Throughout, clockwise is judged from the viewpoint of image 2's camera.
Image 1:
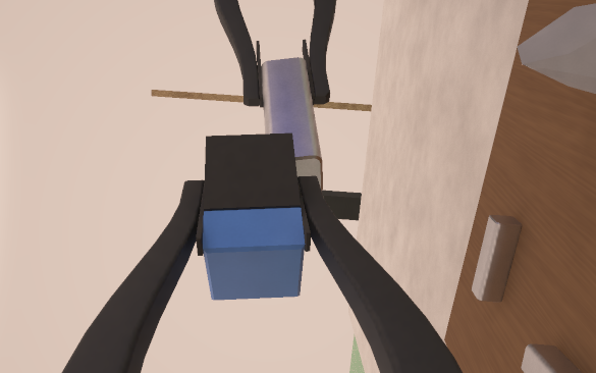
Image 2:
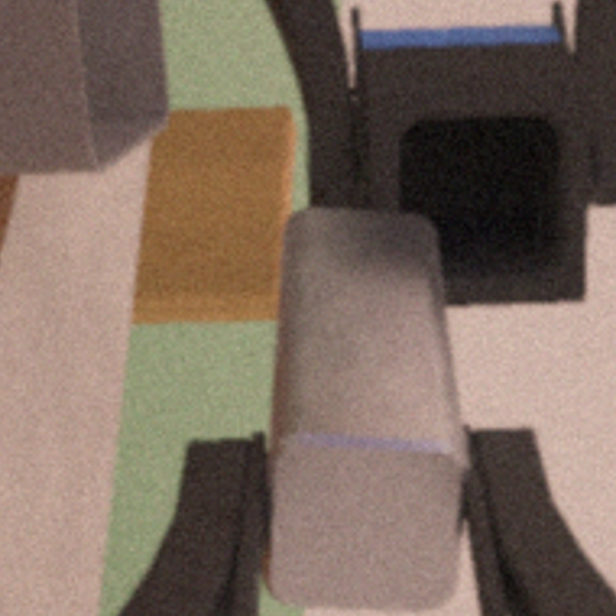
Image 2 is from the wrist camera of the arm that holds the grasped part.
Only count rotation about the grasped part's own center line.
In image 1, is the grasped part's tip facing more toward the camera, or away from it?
Toward

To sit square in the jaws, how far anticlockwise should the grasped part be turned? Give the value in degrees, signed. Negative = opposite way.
6

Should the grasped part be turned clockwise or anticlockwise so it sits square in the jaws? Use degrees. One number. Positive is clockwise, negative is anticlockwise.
-6
